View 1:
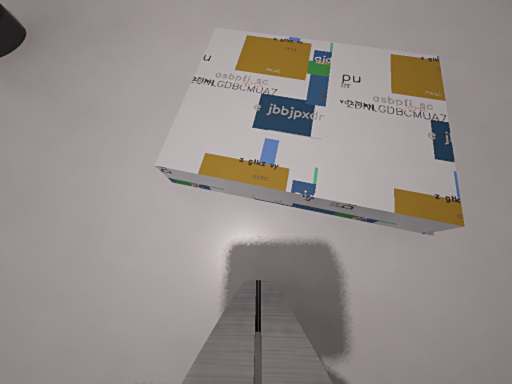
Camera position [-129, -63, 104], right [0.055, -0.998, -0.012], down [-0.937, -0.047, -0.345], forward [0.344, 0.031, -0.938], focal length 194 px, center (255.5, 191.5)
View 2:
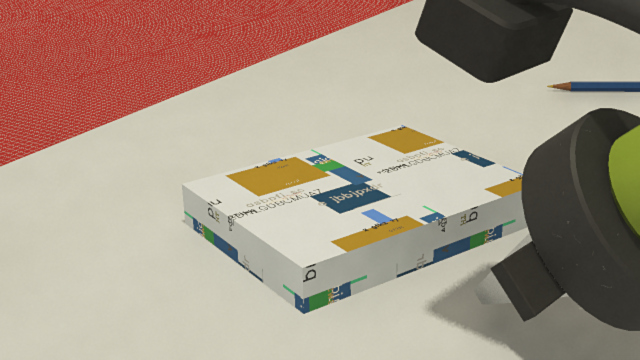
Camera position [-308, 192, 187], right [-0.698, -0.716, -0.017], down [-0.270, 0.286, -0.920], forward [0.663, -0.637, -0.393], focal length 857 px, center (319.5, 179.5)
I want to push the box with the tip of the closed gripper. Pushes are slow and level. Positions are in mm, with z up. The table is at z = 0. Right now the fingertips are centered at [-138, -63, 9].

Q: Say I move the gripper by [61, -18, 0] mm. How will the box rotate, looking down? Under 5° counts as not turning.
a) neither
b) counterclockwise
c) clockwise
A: a
